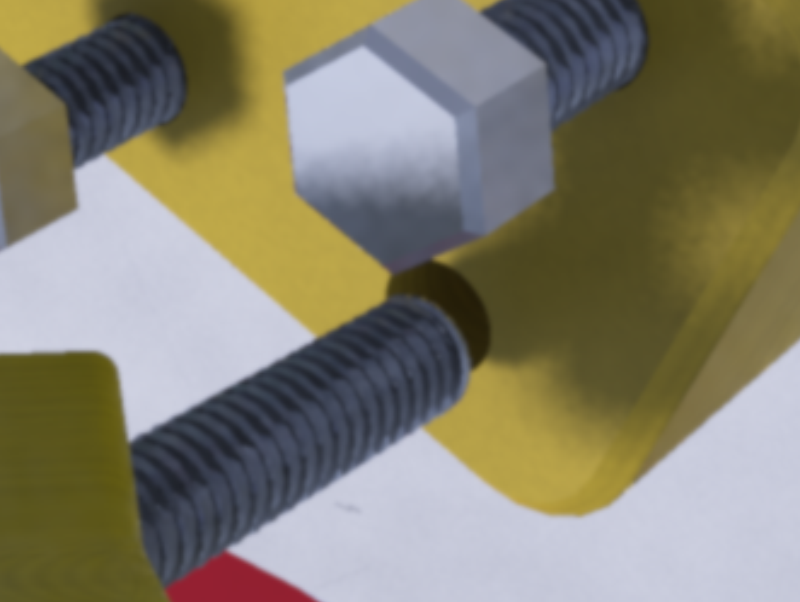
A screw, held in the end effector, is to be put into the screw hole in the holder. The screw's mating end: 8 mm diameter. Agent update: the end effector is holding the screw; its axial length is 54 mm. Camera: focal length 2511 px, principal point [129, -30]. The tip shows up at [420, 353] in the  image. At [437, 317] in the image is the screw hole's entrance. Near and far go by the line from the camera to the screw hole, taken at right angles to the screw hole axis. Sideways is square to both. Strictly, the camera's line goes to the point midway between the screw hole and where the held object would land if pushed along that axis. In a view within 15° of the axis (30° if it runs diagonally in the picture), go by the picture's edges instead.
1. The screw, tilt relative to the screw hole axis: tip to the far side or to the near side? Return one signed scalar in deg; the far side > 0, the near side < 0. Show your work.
If it were straight, the screw would be seen about 44° from end-on
It's seen about 41° from end-on
Its tail end leans 44 - 41 = 3° to the near side, so its tip points to the far side
So: 3
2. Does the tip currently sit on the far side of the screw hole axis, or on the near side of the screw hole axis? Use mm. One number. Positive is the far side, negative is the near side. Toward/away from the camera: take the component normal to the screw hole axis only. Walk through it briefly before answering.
Tip at [420, 353], screw hole at [437, 317]
Gap along the axis ≈ 6.1 mm
Pushed straight in, it lands at [474, 314]
Its miss has a component of 32.1 px to the near side
Scale that way ≈ 11.33 px/mm
Offset = 32.1 / 11.33 = 2.8 mm
So: -2.8
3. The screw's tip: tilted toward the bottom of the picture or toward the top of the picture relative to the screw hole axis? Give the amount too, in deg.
3° down
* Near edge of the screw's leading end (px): [459, 326]
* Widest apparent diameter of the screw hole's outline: 129 px
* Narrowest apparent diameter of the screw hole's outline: 91 px
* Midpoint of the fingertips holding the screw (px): [27, 577]
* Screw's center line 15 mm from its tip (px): [274, 438]
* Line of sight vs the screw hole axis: 44°
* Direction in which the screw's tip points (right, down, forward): [0.65, -0.22, 0.73]
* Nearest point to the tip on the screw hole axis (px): [382, 355]
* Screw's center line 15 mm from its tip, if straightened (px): [273, 458]
